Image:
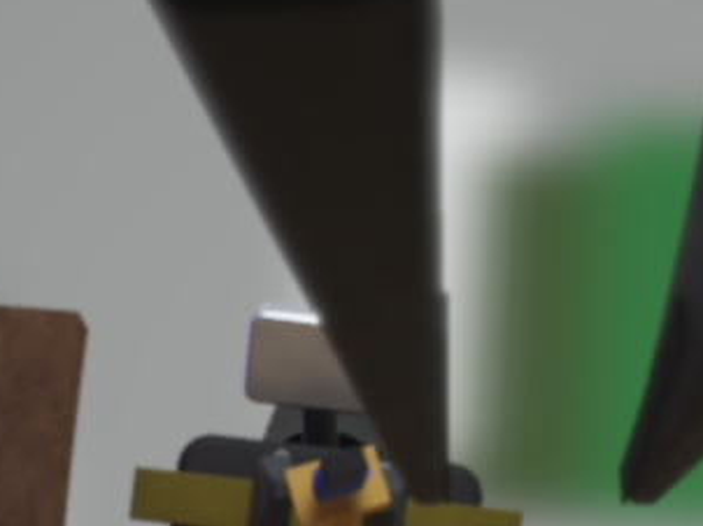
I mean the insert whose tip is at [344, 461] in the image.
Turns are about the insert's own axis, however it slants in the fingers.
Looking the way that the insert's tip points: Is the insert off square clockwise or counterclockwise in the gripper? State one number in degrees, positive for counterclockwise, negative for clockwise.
-23.1

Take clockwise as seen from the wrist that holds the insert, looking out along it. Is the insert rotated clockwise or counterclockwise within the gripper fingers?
clockwise
